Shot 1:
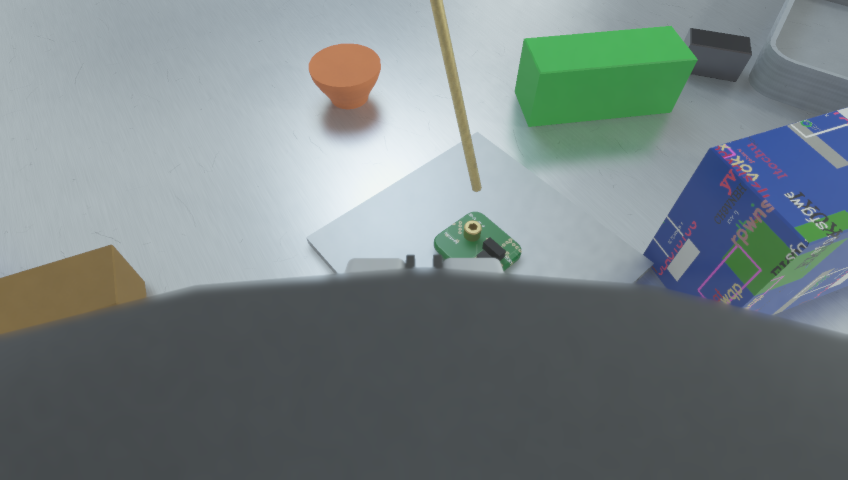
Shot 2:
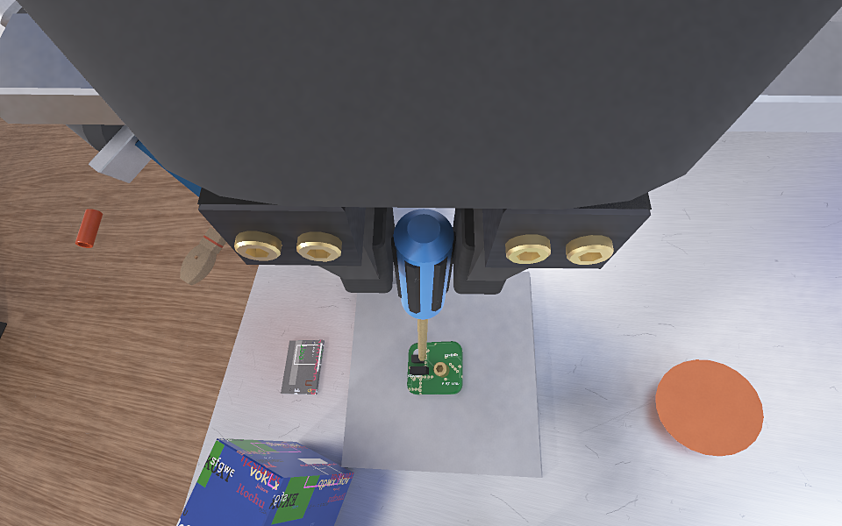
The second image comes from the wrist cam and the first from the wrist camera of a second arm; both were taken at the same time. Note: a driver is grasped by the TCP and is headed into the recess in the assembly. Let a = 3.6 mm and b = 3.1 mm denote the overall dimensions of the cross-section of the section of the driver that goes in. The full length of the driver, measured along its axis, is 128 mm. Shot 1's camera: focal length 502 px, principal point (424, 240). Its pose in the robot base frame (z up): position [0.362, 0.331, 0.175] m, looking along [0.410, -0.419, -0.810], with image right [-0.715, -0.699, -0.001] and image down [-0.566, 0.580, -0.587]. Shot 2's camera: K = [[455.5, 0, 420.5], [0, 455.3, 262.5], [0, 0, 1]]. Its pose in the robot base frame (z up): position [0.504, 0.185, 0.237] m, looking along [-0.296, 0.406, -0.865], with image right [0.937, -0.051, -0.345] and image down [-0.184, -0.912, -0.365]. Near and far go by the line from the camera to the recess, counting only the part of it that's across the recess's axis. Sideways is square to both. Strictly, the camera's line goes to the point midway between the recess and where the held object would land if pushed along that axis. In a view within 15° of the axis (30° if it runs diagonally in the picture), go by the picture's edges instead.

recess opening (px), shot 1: (472, 226)
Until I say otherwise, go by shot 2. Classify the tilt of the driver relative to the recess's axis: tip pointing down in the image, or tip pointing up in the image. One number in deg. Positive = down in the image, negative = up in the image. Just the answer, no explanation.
10.3
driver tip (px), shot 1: (477, 189)
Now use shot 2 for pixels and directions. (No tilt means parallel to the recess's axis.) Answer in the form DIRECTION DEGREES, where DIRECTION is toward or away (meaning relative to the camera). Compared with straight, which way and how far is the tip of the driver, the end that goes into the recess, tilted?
away 17.4
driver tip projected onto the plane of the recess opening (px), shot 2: (438, 366)
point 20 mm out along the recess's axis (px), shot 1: (477, 194)
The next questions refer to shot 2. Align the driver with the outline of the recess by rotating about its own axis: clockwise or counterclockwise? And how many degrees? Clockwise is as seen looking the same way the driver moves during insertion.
Hard to tell from this view: somewhere between 23.0 degrees clockwise and 9.0 degrees counterclockwise. I'd look again from closer, or from another side.
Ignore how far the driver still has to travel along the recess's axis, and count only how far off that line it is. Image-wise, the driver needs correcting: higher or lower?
Lower
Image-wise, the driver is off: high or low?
High
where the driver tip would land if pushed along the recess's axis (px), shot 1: (472, 229)
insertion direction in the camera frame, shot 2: [0.34, 0.37, 0.86]
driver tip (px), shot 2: (422, 357)
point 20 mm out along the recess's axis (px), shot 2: (426, 361)
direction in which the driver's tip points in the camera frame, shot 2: [0.00, 0.40, 0.92]
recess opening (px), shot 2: (439, 368)
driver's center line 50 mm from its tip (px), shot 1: (448, 55)
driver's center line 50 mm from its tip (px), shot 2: (422, 329)
